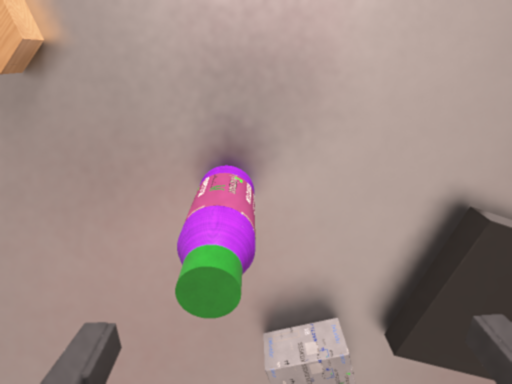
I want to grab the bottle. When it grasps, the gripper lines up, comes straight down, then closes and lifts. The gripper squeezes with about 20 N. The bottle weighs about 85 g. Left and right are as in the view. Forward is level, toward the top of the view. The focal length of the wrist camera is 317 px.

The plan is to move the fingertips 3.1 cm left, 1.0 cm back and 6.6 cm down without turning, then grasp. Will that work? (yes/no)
no

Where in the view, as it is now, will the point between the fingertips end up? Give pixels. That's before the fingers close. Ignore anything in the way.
(210, 235)

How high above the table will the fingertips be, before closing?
8.5 cm

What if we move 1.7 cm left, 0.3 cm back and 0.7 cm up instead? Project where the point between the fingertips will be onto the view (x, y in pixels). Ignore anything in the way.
(229, 364)

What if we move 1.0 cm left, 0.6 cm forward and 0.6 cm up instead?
(255, 334)

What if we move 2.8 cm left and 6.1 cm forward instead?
(164, 96)

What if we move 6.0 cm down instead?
(277, 222)

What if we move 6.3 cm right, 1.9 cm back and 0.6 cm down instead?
(489, 359)

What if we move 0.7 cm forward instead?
(295, 310)

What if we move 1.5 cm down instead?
(288, 293)
